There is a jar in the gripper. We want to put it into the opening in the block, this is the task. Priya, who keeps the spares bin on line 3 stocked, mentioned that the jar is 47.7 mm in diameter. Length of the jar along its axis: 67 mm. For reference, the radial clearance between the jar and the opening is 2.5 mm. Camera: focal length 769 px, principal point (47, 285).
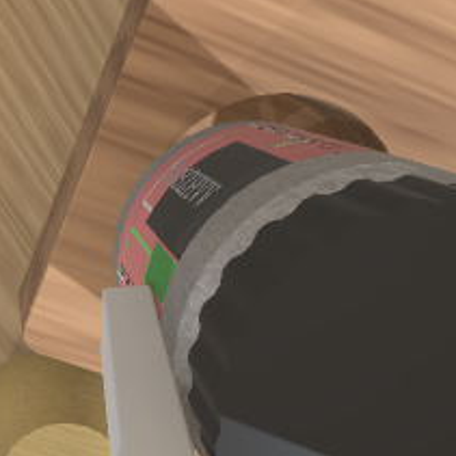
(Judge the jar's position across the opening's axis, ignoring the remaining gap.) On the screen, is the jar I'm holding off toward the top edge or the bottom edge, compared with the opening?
bottom

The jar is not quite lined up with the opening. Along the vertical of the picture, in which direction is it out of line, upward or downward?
Downward

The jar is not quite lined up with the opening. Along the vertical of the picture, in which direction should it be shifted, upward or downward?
Upward

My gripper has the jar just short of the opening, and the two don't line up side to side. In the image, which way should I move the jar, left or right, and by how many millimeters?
Right, 8.0 mm

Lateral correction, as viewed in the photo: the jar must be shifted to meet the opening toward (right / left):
Right

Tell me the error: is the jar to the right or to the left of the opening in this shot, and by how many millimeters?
To the left, 8.0 millimeters
